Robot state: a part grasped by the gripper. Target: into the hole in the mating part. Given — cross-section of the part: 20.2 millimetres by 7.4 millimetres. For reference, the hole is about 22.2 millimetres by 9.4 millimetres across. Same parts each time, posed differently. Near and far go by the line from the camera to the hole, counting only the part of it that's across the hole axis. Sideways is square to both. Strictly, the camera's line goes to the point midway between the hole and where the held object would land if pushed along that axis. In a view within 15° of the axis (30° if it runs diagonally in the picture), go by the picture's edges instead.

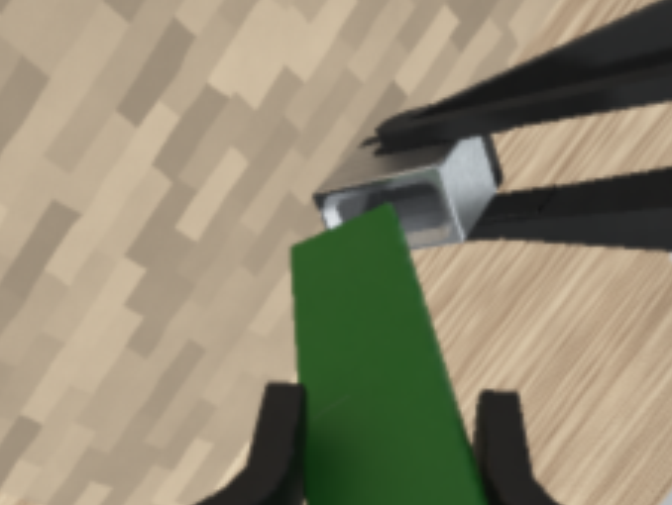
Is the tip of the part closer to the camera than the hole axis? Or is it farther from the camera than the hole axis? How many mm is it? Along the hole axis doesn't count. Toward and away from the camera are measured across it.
Closer, 1 mm

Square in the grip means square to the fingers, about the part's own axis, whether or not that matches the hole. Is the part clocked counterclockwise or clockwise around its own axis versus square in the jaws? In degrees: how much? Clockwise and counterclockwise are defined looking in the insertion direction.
Counterclockwise, 24°

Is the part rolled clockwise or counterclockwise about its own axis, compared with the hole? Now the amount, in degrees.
Counterclockwise, 1°

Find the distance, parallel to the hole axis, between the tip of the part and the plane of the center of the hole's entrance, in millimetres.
13 mm

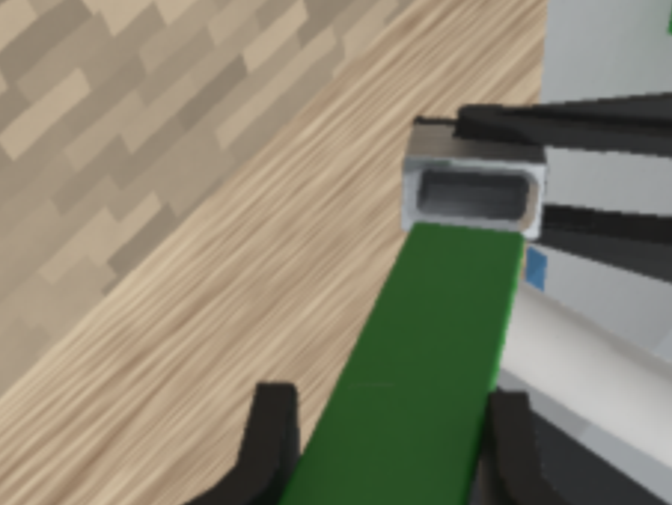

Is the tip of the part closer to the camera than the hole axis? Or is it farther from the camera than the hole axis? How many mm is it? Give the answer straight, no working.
0 mm

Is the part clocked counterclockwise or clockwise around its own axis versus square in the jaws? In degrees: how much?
0°

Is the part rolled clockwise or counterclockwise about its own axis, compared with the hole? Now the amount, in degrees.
0°

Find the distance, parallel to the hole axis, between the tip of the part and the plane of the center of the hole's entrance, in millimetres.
22 mm

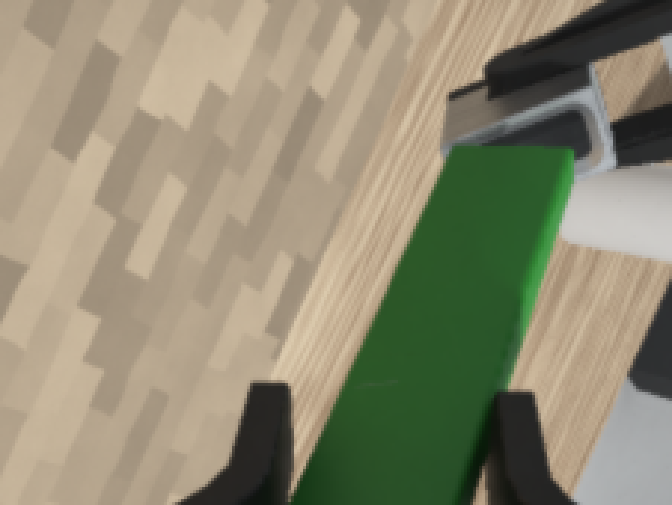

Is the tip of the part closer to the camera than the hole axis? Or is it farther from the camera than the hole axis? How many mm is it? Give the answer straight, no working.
Closer, 5 mm

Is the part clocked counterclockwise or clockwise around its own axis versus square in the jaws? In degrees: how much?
Counterclockwise, 12°

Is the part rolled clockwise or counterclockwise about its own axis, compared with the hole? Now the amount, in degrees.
Clockwise, 16°

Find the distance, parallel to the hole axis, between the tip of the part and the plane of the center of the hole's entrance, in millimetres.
13 mm

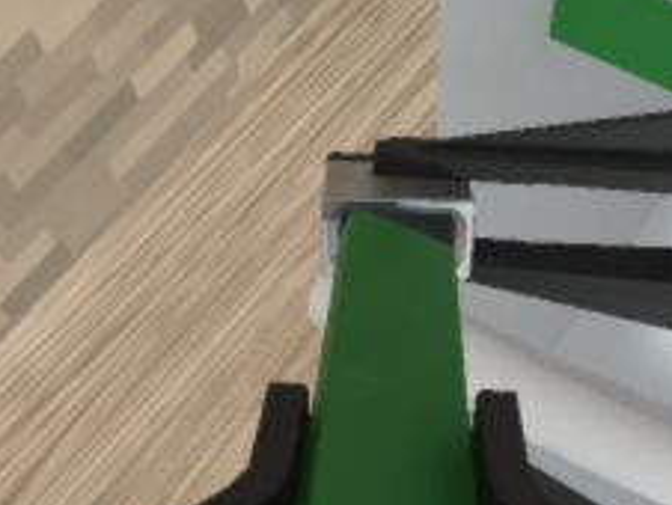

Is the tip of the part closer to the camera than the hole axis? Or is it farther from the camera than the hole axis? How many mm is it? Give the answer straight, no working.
Closer, 2 mm

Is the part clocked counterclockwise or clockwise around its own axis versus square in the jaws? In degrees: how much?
Clockwise, 21°

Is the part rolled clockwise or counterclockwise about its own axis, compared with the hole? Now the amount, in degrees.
Clockwise, 21°

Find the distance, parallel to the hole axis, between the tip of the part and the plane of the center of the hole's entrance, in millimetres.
5 mm

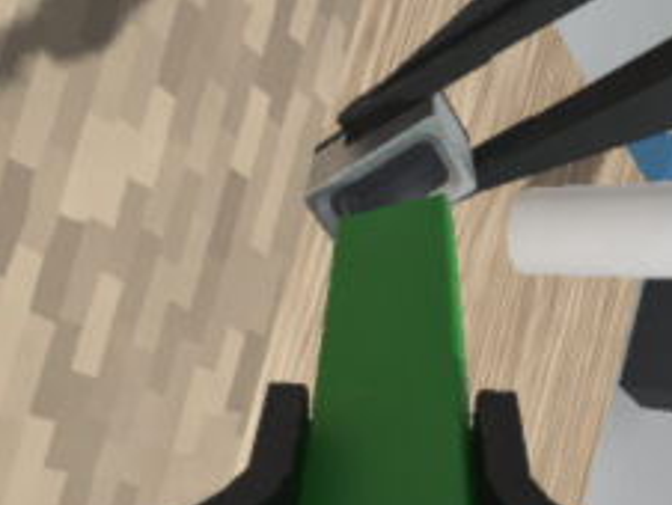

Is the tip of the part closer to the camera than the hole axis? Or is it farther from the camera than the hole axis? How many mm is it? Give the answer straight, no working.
Farther, 3 mm

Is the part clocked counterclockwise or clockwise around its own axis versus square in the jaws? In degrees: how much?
Counterclockwise, 17°

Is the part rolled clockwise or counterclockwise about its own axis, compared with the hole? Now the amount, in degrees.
Clockwise, 17°

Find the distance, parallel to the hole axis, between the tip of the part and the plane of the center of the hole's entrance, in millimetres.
6 mm

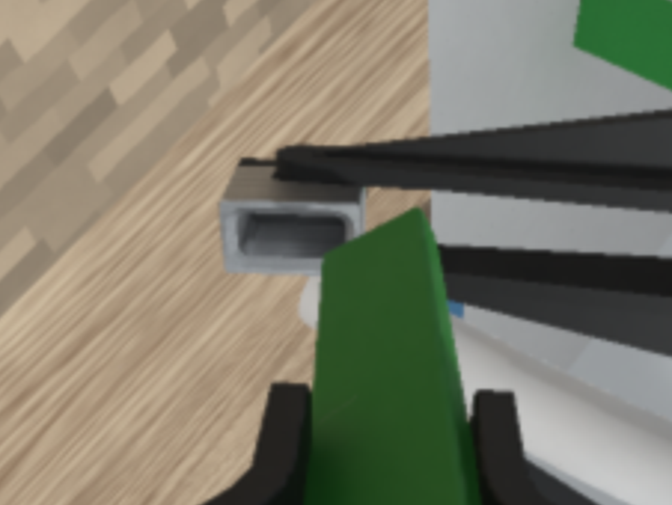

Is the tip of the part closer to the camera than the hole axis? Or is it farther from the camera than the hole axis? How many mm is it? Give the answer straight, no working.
Closer, 10 mm

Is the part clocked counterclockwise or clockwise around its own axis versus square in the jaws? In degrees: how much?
Counterclockwise, 30°

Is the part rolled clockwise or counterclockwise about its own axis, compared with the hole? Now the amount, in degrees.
Counterclockwise, 30°

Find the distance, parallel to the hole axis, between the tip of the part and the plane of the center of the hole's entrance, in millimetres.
17 mm

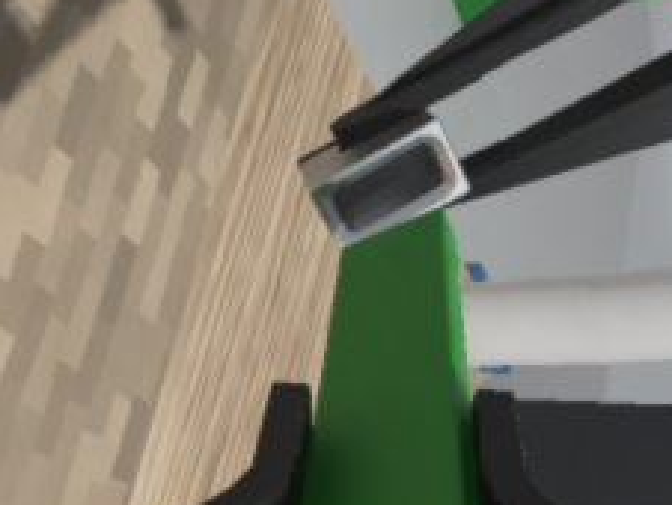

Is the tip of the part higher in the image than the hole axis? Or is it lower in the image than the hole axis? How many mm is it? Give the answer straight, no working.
Lower, 5 mm

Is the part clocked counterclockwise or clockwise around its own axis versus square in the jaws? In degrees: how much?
Counterclockwise, 26°

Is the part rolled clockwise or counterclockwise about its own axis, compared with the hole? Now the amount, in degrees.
Clockwise, 2°

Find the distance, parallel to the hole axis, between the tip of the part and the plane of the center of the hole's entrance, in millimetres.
16 mm
